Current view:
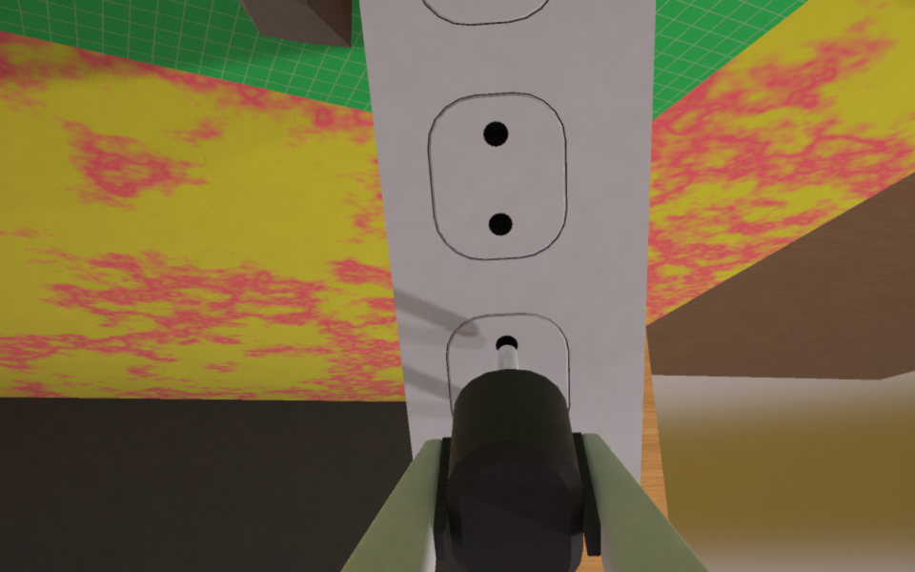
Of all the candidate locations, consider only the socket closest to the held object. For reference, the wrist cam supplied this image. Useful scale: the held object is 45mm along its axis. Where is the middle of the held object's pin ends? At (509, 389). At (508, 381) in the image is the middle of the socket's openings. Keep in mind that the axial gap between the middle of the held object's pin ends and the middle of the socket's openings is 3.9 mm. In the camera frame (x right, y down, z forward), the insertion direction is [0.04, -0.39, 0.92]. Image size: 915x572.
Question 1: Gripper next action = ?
It's lined up and straight, so slide it straight in.
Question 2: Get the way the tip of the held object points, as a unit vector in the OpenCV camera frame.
[0.04, -0.39, 0.92]
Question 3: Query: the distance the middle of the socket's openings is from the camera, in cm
16.7 cm
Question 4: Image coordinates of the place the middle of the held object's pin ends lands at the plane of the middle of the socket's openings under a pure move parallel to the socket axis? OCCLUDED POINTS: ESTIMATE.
(508, 381)
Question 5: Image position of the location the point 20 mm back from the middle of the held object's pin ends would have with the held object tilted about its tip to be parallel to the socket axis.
(511, 442)
